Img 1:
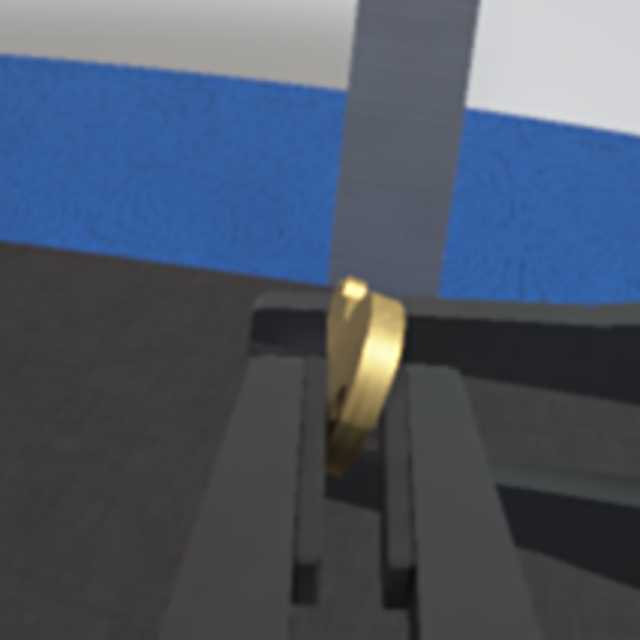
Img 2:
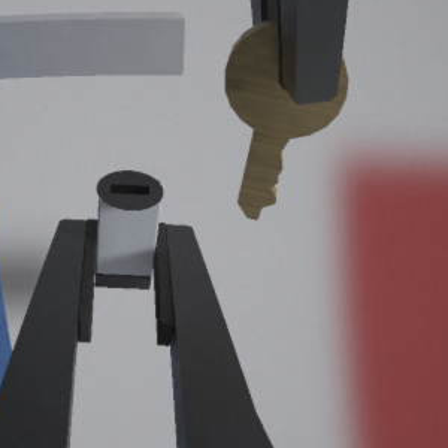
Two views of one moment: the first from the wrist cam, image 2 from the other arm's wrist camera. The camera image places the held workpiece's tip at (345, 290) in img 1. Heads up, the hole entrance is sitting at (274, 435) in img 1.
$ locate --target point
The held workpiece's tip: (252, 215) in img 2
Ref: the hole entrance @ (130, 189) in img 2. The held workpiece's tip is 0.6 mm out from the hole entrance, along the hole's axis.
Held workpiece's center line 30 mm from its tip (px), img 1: (352, 392)
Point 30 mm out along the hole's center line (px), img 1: (263, 558)
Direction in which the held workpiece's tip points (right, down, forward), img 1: [-0.06, -0.43, 0.90]
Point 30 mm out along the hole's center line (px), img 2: (142, 41)
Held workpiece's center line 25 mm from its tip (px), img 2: (282, 95)
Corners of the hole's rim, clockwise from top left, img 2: (110, 184), (149, 186), (149, 195), (110, 193)
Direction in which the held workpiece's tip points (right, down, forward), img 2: [-0.07, 0.75, 0.65]
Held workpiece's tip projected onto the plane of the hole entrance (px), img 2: (252, 218)
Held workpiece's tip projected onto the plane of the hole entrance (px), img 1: (345, 288)

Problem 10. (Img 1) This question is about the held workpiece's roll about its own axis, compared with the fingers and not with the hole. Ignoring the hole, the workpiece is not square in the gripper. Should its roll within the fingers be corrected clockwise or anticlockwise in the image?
Anticlockwise

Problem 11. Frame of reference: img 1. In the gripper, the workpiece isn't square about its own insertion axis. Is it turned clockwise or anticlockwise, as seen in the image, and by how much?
clockwise, 19°

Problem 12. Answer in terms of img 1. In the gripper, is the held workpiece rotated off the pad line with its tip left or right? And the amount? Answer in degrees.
Left, 1 deg

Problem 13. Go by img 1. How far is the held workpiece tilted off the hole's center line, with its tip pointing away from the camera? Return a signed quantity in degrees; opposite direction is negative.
0

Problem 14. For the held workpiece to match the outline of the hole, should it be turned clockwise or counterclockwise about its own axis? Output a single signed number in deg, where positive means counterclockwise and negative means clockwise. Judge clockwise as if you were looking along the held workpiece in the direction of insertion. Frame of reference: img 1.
+14

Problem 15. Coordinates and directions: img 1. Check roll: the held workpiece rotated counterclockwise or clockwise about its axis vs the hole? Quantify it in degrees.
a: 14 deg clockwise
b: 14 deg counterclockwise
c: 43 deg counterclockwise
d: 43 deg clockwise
a

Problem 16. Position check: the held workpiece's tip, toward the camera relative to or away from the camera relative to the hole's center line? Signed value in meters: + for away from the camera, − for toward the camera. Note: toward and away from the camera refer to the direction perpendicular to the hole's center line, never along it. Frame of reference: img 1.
-0.0219
